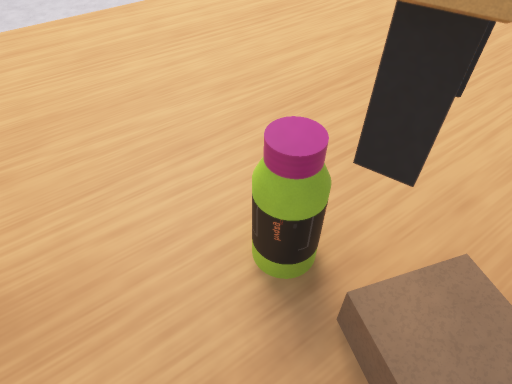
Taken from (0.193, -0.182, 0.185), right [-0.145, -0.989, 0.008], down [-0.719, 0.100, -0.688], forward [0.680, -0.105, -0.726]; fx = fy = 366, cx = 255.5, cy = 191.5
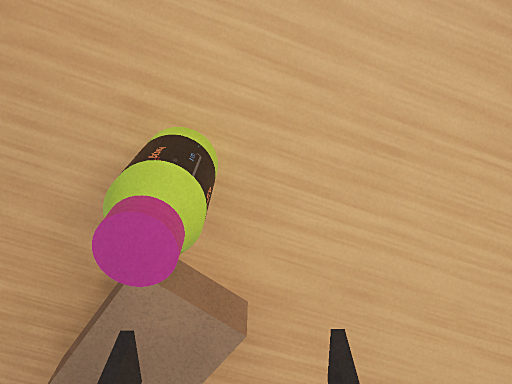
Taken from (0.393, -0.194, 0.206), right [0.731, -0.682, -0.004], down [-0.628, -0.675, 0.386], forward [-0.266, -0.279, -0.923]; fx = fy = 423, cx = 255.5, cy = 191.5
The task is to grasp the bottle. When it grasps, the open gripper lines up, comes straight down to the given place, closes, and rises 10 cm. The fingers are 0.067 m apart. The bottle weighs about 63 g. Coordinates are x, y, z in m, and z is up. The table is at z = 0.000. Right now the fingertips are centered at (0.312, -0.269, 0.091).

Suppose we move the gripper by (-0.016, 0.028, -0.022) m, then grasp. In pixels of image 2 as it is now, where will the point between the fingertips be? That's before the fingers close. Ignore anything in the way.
(157, 292)

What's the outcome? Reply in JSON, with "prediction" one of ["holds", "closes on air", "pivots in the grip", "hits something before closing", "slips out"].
{"prediction": "closes on air"}
